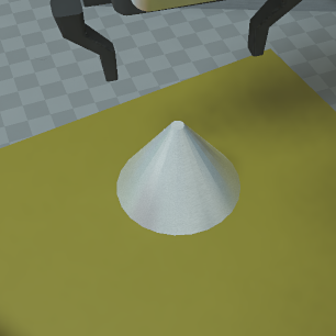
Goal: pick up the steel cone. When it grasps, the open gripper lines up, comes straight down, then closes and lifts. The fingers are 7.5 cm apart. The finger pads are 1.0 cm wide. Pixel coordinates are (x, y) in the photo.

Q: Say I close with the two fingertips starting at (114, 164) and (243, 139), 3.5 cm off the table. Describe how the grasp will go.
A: It slips out of the fingers as they lift.
